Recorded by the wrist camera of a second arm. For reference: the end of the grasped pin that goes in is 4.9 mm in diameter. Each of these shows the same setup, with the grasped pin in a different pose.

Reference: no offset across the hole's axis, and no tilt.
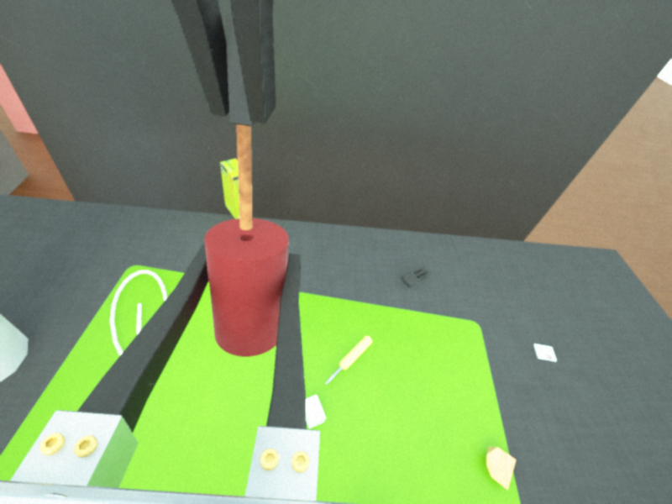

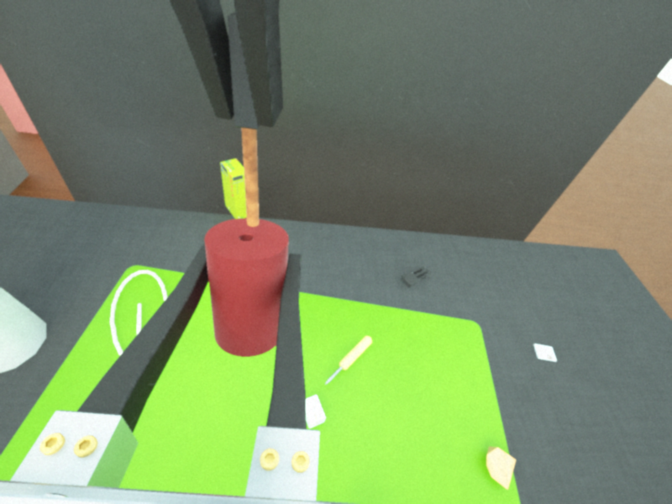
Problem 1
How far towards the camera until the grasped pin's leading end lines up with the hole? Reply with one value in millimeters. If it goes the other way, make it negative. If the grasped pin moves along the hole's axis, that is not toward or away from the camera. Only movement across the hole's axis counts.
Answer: 2
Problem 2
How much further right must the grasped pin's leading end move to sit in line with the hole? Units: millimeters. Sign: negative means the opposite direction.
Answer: -3
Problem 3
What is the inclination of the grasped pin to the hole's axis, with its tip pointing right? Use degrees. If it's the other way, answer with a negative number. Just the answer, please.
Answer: 1
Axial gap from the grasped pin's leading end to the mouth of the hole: 6 mm

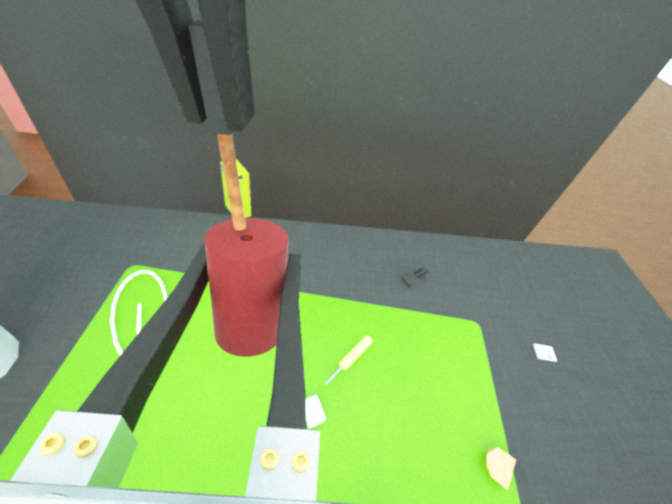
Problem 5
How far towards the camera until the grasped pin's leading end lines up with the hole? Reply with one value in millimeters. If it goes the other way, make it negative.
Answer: 4
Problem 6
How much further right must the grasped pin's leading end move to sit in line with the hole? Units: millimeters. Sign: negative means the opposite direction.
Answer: 2
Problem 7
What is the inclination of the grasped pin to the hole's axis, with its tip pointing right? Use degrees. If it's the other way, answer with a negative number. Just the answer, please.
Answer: 6
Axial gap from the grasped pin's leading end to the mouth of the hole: 3 mm

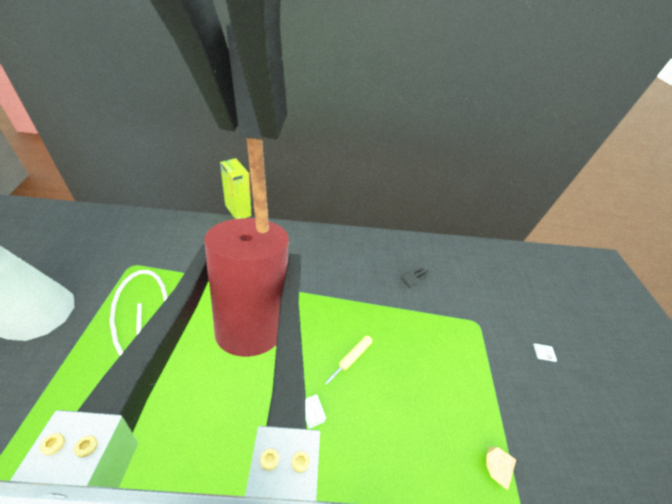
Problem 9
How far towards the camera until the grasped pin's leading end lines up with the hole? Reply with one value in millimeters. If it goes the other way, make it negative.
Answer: -2
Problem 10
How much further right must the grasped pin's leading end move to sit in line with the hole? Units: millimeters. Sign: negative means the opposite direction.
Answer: -7
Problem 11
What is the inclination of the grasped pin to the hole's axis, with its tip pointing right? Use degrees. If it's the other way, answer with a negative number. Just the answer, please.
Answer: 4
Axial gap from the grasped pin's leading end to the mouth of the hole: 5 mm

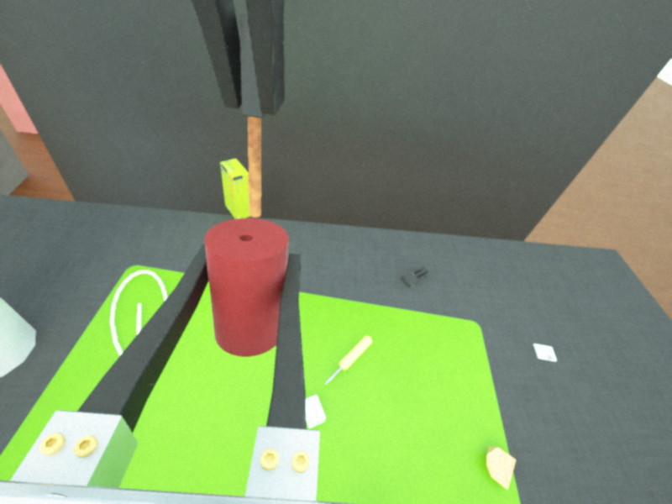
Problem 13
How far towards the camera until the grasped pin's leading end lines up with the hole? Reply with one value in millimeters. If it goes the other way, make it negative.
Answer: 10
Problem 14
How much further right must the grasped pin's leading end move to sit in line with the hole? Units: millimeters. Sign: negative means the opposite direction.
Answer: -4
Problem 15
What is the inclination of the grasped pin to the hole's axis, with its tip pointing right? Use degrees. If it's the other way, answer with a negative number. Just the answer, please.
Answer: 0
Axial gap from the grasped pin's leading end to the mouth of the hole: 6 mm
